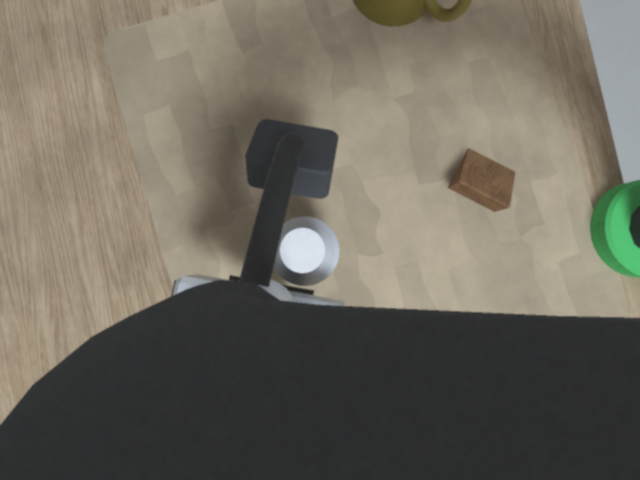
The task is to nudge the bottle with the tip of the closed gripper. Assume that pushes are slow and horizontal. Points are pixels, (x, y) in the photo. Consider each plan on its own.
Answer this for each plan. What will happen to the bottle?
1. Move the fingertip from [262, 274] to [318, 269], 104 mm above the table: It starts to tip over.
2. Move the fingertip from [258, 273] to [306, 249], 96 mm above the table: It starts to tip over.
